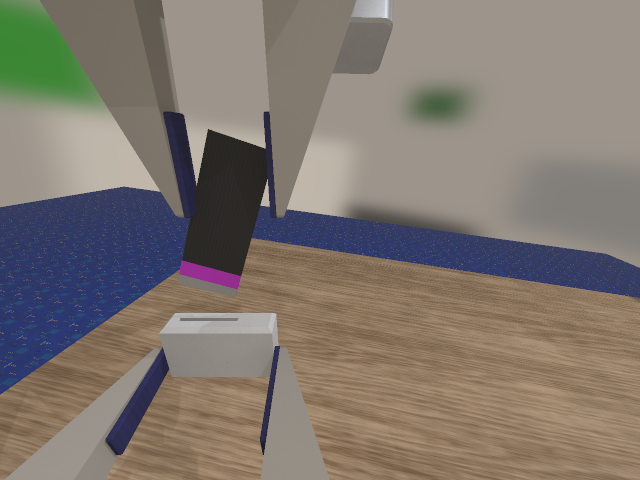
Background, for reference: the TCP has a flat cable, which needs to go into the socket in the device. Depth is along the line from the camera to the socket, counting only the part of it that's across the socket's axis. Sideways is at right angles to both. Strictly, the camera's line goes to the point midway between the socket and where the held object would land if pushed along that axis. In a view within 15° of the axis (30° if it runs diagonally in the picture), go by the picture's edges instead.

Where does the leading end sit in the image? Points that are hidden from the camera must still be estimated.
(207, 289)
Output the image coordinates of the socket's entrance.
(208, 319)
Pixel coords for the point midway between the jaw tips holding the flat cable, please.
(234, 214)
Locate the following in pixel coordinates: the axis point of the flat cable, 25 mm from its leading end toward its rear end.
(220, 233)
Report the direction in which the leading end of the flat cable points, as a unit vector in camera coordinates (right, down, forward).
[-0.31, 0.92, 0.25]
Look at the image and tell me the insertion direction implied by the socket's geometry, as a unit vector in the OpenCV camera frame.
[0.00, 0.93, 0.38]
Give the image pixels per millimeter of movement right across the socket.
2.7
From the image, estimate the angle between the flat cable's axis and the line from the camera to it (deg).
59
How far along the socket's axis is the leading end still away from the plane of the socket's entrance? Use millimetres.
11.6 mm
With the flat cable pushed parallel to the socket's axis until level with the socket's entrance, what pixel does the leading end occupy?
(211, 313)
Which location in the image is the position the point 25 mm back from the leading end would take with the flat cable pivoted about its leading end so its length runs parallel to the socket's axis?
(196, 232)
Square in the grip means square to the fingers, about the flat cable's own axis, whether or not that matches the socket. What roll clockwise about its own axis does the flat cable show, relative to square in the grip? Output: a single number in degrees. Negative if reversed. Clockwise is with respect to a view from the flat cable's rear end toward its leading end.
-3
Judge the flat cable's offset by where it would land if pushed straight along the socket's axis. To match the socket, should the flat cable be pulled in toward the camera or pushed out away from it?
Pulled in
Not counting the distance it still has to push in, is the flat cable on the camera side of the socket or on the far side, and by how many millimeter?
On the far side, 3.3 mm.
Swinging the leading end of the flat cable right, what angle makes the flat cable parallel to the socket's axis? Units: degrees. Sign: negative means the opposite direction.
19
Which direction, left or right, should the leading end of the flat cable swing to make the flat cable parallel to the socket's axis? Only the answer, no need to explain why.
right
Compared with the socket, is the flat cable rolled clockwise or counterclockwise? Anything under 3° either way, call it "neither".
neither
